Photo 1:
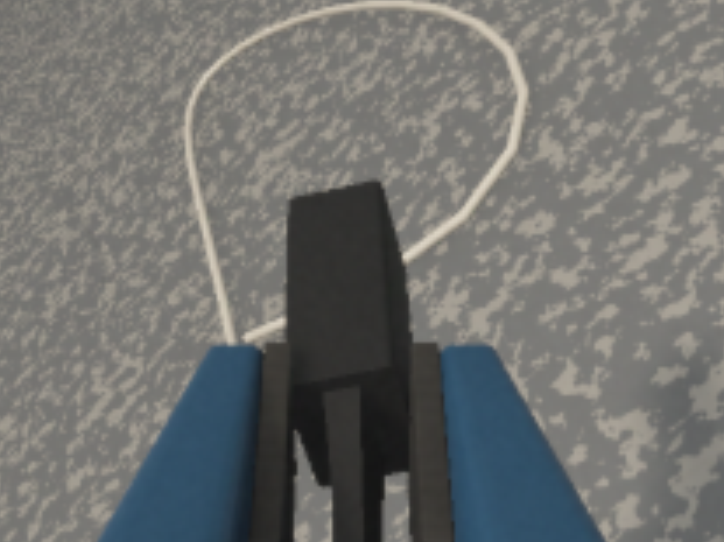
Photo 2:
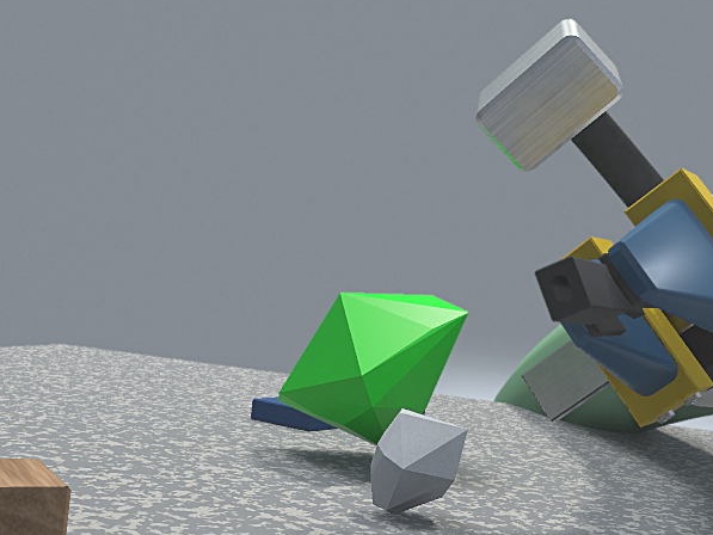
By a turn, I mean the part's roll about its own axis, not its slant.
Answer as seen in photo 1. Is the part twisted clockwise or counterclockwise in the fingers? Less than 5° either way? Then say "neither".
Counterclockwise
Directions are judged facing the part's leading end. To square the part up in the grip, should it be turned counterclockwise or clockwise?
Counterclockwise
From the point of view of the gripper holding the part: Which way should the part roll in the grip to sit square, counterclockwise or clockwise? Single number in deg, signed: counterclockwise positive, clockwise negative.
-14
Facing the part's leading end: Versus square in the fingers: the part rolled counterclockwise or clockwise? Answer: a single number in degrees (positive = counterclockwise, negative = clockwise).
-14
